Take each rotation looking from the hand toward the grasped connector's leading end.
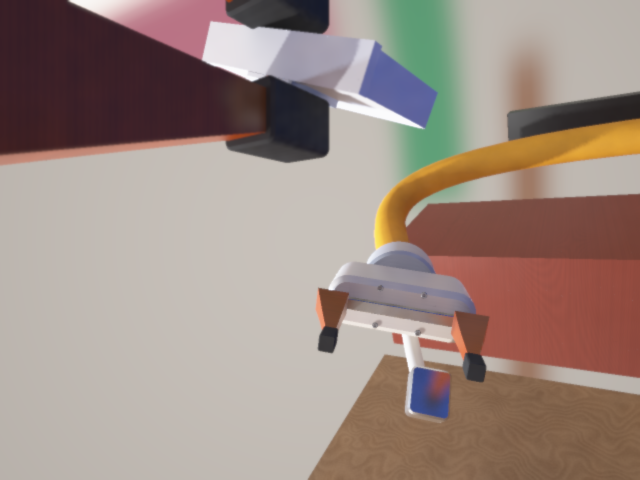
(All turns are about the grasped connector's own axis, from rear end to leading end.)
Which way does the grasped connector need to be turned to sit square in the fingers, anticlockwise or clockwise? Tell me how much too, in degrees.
Anticlockwise, 21.9°
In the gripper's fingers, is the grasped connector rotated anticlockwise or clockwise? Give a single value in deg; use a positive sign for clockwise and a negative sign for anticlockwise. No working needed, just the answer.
21.9
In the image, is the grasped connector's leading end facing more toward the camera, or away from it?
Away
